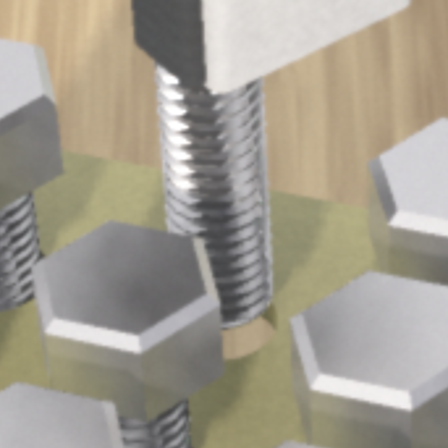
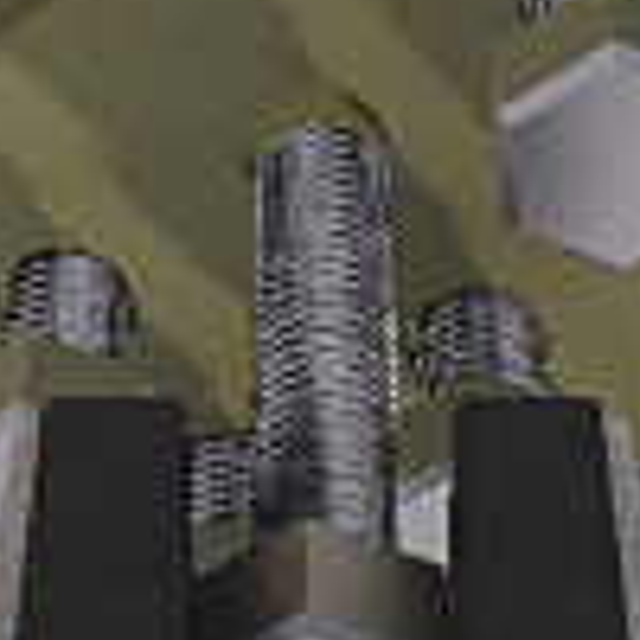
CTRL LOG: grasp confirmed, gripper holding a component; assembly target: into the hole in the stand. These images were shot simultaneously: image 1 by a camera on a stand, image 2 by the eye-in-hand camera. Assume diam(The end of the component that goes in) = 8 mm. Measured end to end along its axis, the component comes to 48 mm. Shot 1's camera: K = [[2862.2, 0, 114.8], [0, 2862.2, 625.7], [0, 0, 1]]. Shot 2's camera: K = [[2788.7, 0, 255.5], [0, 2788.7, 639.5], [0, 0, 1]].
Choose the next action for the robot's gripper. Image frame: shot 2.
It's lined up and straight, so slide it straight in.
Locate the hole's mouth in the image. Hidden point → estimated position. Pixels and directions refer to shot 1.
(221, 321)
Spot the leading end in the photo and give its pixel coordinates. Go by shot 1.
(223, 298)
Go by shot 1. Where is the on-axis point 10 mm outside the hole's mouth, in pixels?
(214, 224)
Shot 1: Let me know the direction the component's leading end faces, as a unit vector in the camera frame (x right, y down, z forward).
[0.08, 0.66, 0.74]
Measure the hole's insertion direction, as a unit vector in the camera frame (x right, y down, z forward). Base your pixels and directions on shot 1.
[0.07, 0.66, 0.75]
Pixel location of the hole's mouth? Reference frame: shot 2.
(316, 152)
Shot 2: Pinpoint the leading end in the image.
(324, 175)
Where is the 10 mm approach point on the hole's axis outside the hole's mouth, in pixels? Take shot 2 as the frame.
(316, 246)
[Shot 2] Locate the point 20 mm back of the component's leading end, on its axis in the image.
(322, 376)
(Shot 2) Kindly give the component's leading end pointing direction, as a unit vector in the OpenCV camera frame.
[0.02, -0.67, 0.74]
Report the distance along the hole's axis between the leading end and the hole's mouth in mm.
2.7 mm
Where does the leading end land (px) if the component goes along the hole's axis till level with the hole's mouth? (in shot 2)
(324, 151)
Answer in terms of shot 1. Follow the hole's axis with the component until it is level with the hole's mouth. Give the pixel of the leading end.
(224, 323)
